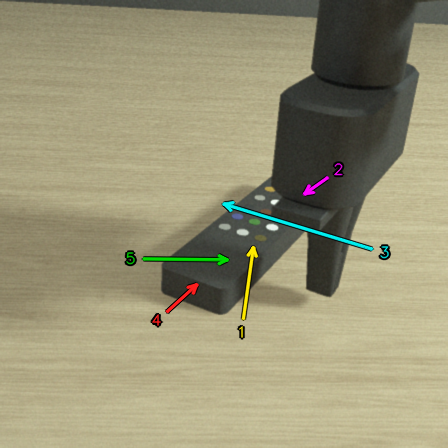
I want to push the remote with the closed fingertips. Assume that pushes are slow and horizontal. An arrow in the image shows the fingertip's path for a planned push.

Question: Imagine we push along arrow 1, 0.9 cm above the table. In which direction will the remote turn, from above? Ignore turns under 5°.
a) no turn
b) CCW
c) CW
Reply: c
